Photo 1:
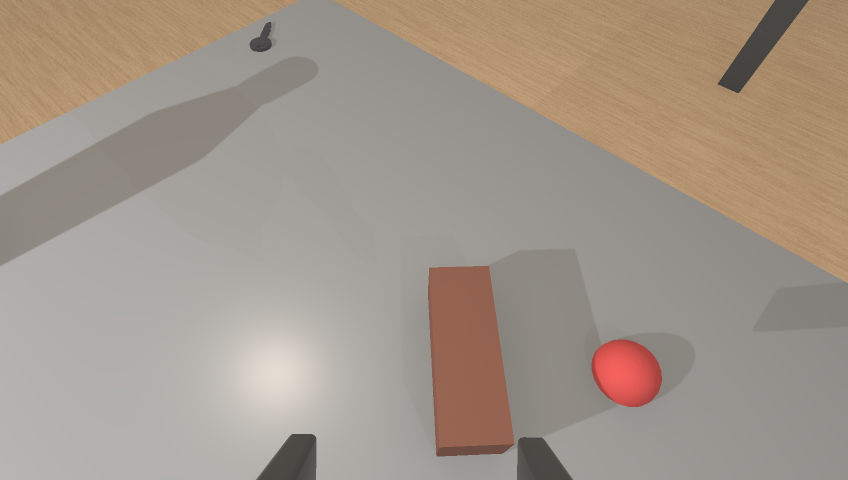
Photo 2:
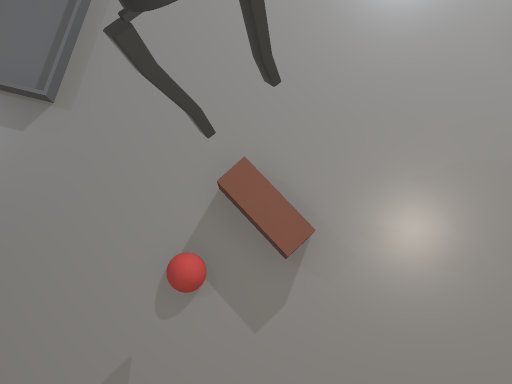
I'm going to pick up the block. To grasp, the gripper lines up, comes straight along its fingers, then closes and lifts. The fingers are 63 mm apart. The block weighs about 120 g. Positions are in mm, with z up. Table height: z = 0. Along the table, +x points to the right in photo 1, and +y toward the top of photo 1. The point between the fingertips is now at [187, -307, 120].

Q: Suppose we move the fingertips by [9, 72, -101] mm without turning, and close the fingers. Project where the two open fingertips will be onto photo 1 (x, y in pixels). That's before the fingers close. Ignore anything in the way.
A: [381, 348] and [485, 350]

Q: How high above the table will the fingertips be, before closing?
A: 18 mm

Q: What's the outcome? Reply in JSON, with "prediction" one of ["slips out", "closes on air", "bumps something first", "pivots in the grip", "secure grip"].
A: {"prediction": "bumps something first"}

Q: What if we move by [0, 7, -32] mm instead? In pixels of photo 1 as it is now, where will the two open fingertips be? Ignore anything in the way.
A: [334, 451] and [498, 453]

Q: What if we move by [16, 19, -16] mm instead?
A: [375, 409] and [546, 412]

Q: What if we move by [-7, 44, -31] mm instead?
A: [328, 356] and [475, 358]
